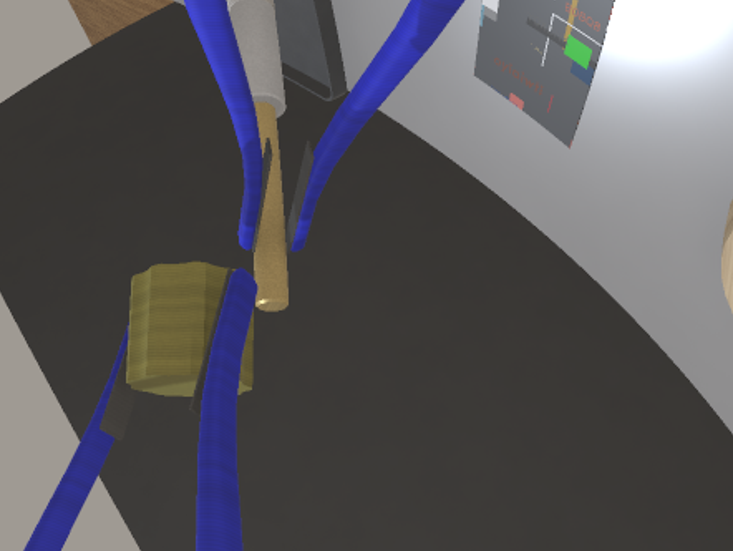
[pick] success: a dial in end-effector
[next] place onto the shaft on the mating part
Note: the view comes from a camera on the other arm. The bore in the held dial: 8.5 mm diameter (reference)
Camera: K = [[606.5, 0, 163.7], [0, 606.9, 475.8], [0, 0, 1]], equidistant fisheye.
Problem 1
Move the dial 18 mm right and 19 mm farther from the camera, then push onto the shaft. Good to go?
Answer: Not yet. Tilt the dial's back end 2° right, pivoting on its leading end. Then make that move, and slide it straight on.
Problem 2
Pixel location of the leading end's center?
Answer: x=192, y=283
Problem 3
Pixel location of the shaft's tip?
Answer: x=272, y=306
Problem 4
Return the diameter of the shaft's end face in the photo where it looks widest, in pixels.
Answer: 29 px
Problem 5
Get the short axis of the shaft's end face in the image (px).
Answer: 9 px
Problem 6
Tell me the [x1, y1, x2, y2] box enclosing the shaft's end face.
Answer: [257, 301, 286, 311]
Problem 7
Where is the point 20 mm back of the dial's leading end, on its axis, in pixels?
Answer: x=189, y=375
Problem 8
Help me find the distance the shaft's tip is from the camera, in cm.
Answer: 14.9 cm
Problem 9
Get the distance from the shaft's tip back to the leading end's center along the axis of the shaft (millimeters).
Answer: 1 mm
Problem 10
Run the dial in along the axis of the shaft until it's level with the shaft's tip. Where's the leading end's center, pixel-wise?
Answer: x=192, y=278
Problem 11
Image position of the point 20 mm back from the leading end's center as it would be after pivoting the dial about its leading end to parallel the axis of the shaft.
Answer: x=192, y=374
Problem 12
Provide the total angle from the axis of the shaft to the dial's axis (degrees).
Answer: 2°
